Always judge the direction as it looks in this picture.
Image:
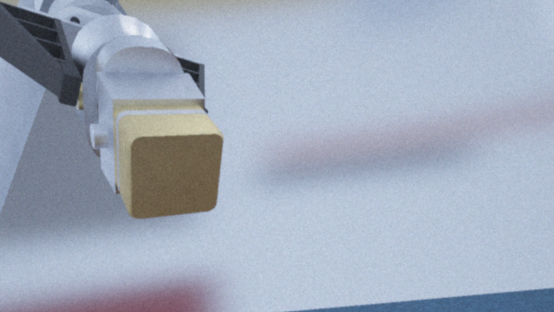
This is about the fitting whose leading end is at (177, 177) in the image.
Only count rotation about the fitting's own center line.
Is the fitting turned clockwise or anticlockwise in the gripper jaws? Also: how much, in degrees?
14 degrees anticlockwise
